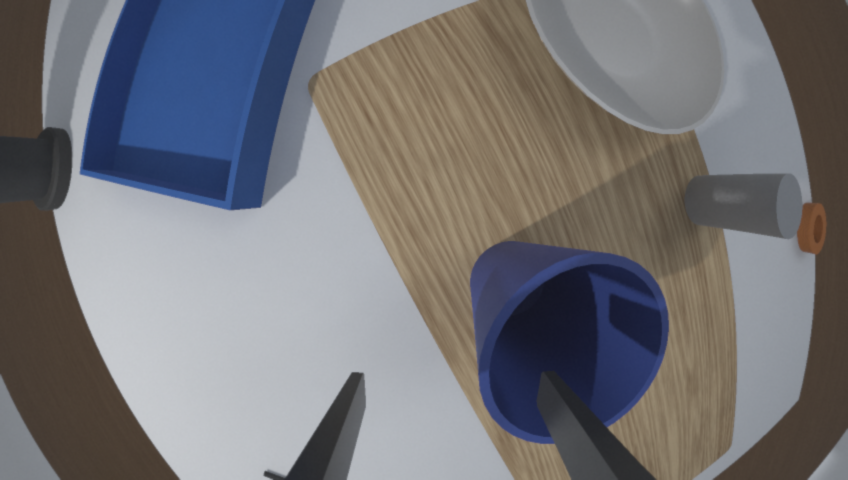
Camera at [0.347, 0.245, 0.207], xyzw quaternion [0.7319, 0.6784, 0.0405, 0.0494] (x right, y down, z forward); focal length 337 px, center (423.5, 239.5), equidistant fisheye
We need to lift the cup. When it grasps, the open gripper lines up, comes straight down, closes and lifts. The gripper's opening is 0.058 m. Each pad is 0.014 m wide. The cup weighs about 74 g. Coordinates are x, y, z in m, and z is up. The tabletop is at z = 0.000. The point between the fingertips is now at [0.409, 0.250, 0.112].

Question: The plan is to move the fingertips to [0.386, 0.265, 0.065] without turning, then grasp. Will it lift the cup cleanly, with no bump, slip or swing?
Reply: Yes

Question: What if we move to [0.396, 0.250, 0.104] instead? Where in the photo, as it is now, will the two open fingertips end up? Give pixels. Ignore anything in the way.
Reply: [363, 344] and [534, 345]

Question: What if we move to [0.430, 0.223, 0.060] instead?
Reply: [335, 369] and [452, 373]

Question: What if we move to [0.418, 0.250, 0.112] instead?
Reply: [369, 410] and [537, 408]

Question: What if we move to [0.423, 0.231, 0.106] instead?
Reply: [323, 411] and [481, 417]

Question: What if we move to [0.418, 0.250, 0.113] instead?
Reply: [368, 412] and [538, 410]

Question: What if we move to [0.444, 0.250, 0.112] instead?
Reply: [379, 463] and [531, 460]

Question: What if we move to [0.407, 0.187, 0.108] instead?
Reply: [213, 370] and [353, 390]

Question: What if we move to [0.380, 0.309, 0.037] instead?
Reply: [497, 252] and [596, 253]
